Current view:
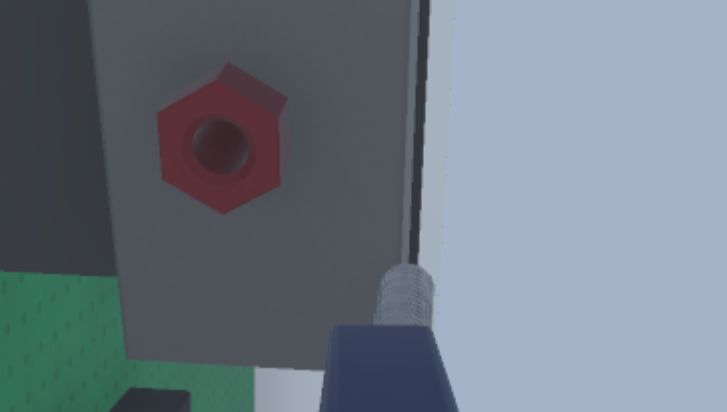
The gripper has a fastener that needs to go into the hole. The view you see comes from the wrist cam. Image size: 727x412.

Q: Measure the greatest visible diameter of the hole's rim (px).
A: 58 px

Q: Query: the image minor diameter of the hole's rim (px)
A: 52 px

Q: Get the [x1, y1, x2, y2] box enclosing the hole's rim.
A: [190, 122, 246, 177]

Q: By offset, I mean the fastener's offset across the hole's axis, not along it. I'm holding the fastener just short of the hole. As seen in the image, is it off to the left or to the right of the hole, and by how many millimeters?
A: To the right, 32 mm

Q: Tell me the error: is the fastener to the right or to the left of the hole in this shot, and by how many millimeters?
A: To the right, 32 millimeters

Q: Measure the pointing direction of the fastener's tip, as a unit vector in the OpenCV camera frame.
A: [0.11, -0.50, 0.86]

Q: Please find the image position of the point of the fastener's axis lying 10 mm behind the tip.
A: (403, 320)

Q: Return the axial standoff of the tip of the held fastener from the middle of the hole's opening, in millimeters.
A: 9 mm

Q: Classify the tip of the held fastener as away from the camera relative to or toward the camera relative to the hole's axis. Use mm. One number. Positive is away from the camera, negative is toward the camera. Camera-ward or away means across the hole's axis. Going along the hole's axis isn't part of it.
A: +7

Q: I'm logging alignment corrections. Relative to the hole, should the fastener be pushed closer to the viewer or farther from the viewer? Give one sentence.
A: It should be pushed closer to the viewer.

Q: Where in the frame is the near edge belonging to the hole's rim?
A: (225, 124)

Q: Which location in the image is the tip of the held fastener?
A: (407, 287)

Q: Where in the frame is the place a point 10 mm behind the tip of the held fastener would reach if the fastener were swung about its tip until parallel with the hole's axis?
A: (403, 320)

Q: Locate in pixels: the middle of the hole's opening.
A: (218, 150)

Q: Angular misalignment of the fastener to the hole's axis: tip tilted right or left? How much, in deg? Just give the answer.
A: 0 deg
